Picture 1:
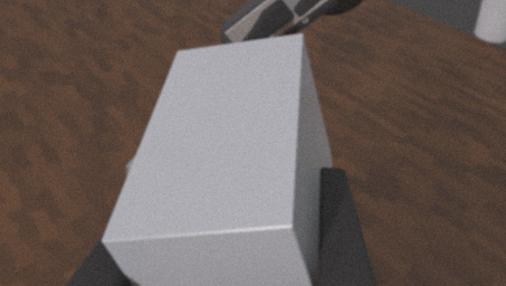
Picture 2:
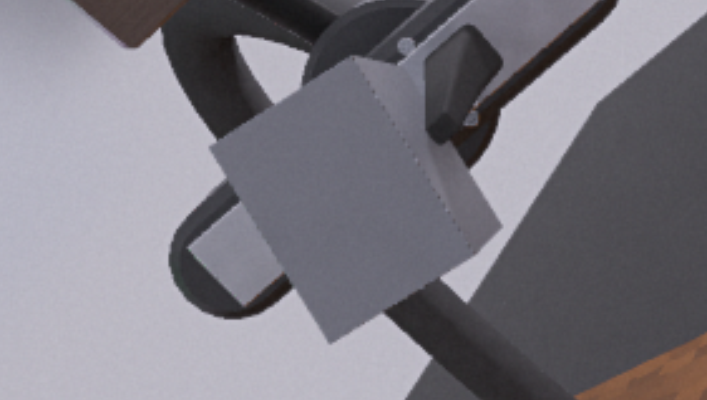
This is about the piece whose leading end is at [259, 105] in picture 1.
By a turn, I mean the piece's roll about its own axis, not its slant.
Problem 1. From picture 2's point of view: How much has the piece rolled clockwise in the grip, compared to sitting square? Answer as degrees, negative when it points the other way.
9
